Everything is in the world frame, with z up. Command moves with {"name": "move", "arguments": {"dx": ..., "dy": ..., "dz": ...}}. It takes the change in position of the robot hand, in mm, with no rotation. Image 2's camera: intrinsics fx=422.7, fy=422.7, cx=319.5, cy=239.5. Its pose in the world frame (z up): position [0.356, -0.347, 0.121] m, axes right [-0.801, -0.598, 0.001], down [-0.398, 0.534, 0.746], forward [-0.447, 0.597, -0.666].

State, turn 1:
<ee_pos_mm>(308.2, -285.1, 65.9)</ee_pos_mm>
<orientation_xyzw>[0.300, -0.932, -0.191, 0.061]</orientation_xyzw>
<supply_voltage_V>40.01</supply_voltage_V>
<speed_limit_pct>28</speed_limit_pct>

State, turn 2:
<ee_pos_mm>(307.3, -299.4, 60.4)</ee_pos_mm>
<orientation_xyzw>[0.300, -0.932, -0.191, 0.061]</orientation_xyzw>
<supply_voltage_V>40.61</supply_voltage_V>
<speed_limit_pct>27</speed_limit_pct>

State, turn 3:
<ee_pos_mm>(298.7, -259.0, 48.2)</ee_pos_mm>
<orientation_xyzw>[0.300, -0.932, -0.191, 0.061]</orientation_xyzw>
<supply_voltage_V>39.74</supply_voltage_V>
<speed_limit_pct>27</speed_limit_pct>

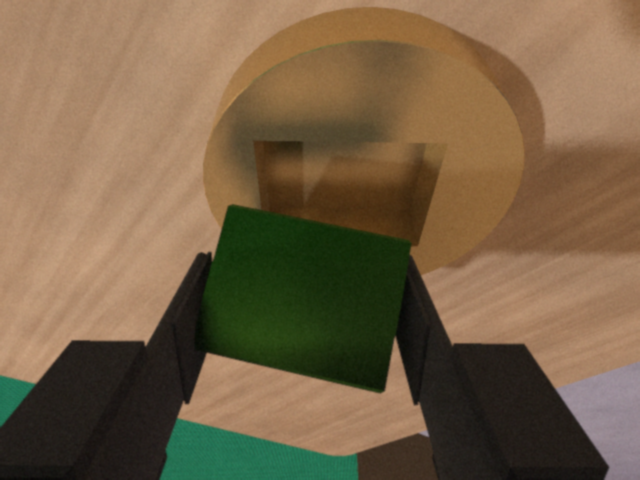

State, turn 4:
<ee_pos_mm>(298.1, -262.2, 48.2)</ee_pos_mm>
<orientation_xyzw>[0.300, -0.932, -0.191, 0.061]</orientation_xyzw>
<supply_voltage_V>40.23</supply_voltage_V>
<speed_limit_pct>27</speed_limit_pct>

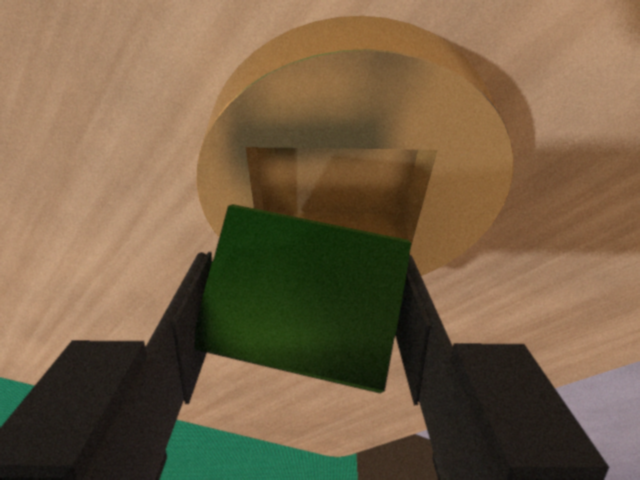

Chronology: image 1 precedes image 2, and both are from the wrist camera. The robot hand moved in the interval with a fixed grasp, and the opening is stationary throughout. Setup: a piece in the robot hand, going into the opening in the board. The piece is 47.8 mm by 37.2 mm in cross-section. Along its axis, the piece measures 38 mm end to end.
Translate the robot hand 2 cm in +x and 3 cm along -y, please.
{"name": "move", "arguments": {"dx": 20.0, "dy": -30.0, "dz": 0.0}}
